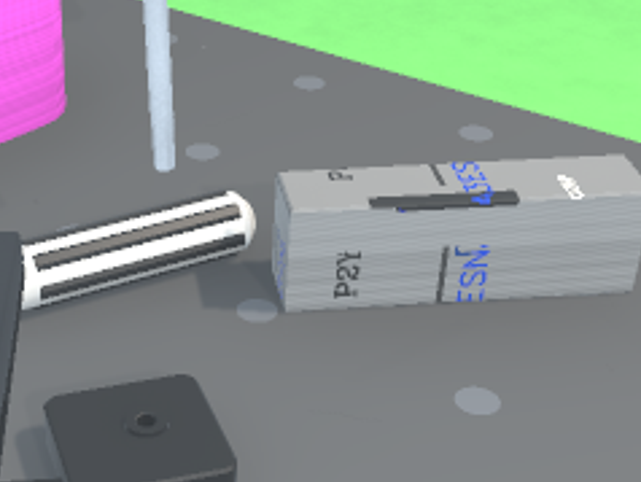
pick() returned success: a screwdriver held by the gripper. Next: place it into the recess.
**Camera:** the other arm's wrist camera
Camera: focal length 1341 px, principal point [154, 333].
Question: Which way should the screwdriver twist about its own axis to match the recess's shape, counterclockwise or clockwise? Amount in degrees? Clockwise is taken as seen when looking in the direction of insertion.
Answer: Hard to tell from this view: probably between 9 degrees clockwise and 41 degrees counterclockwise. I'd look again from closer, or from another side.
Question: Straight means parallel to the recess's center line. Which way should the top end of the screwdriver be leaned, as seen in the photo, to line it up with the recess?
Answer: Right
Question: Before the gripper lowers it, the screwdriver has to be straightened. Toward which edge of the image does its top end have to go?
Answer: Right
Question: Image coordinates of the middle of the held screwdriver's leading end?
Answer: [164, 167]
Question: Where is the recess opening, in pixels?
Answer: [146, 419]
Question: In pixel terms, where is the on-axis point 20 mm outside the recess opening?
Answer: [145, 339]
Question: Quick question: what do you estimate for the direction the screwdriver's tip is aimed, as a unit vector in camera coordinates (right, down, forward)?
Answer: [0.05, 0.83, 0.56]
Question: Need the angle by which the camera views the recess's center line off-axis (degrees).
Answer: 51
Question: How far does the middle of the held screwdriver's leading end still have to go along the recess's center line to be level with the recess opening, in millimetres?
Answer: 57.1 mm
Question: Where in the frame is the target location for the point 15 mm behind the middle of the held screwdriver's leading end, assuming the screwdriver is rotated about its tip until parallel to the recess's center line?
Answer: [164, 89]
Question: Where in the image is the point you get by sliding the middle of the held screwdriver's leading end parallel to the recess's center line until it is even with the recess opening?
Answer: [164, 416]
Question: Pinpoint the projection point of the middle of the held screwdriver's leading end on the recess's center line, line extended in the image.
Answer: [143, 169]
